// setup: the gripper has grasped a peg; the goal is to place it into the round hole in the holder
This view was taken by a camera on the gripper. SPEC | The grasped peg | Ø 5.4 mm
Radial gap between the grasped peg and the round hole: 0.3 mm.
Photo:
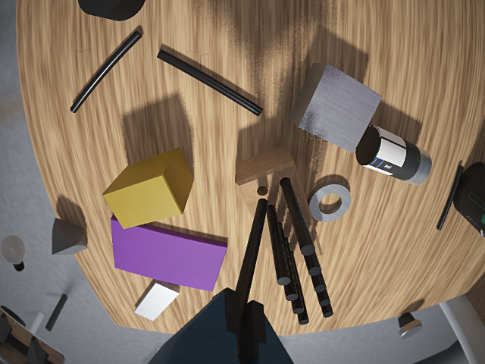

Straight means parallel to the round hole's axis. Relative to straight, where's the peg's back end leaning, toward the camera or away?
It's leaning away from the camera.
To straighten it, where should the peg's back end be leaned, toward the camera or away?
It should be leaned toward the camera.
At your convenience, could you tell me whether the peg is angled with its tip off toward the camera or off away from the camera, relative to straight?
Toward
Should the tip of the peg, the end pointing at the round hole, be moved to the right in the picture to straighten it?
No
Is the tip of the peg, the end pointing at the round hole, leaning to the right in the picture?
Yes
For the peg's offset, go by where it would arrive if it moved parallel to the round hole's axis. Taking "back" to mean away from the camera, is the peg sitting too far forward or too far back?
too far back
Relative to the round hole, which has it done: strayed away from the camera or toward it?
away
